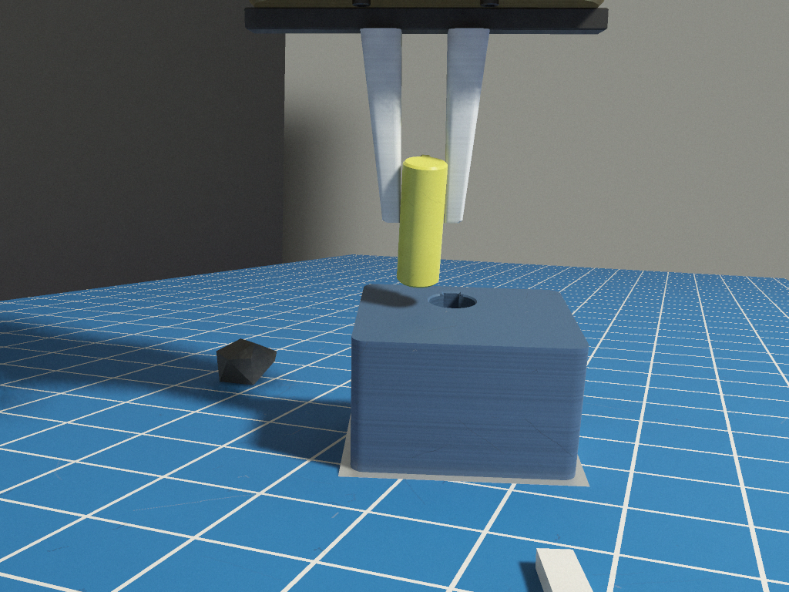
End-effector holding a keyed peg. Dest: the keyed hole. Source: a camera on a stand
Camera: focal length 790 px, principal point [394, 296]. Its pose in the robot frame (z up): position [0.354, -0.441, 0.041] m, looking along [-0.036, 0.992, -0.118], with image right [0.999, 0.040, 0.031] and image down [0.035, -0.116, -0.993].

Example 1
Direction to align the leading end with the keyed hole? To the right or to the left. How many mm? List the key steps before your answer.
Leading end at [417, 280], keyed hole at [452, 300]
Gap along the axis ≈ 8.3 mm
Pushed straight in, it lands at [416, 305]
Its miss has a component of 35.2 px to the left
Scale that way ≈ 3.13 px/mm
Offset = 35.2 / 3.13 = 11.2 mm
So: right, 11.2 mm
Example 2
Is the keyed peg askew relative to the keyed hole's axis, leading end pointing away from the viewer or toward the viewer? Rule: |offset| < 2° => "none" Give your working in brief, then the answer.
If it were straight, the keyed peg would be seen about 74° from end-on
It's seen about 67° from end-on
Its rear end leans 74 - 67 = 7° toward the viewer, so its leading end points away from the viewer
So: away
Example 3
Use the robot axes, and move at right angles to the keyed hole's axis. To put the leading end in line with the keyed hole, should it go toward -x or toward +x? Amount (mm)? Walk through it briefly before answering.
Move to the right ≈ 11.3 mm, along [1.00, -0.02, 0.00]
Move away from the viewer ≈ 6.8 mm, along [0.02, 0.98, 0.19]
x: 11.3 × 1.0 + 6.8 × 0.02 = 11.4 mm
So: +x, 11.4 mm
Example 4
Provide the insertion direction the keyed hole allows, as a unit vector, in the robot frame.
[0.00, 0.19, -0.98]
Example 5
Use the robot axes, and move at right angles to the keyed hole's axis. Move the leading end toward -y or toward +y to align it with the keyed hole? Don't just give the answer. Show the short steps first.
Move to the right ≈ 11.3 mm, along [1.00, -0.02, 0.00]
Move away from the viewer ≈ 6.8 mm, along [0.02, 0.98, 0.19]
y: 11.3 × -0.02 + 6.8 × 0.98 = 6.4 mm
So: +y
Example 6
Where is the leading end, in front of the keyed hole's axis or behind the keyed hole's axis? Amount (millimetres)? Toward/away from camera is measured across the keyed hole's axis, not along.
in front, 6.8 mm
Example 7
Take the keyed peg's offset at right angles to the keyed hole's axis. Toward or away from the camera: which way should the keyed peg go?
Away from the camera
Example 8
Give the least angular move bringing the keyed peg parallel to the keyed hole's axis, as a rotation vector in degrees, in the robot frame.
[-7, -2, 0]
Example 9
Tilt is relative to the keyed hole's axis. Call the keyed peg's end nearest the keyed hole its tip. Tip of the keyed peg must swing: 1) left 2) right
2
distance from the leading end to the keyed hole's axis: 13.1 mm
